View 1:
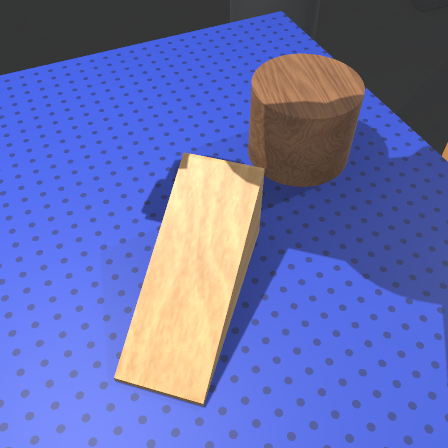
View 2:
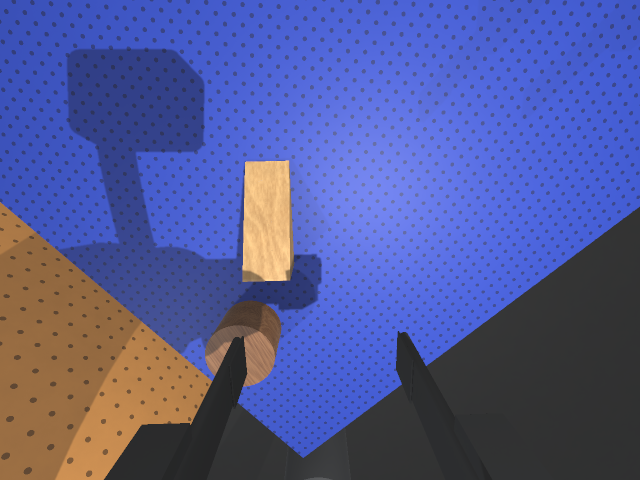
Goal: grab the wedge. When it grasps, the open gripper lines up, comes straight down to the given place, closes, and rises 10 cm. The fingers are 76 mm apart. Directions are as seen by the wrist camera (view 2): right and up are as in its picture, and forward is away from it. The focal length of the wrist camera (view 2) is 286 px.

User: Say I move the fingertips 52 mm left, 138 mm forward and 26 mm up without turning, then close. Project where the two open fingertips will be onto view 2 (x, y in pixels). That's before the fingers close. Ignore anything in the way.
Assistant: (229, 272) and (306, 270)

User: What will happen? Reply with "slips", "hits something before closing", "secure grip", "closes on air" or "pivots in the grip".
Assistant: secure grip

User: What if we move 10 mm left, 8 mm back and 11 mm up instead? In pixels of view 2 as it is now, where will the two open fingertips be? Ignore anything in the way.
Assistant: (219, 337) and (379, 333)

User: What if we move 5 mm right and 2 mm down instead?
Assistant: (255, 358) and (406, 353)

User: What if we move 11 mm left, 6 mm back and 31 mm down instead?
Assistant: (220, 423) and (378, 418)

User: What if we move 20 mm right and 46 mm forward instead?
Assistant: (293, 327) and (408, 323)

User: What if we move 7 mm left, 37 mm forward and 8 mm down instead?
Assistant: (249, 343) and (369, 340)

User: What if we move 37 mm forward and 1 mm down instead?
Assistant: (261, 332) and (380, 328)
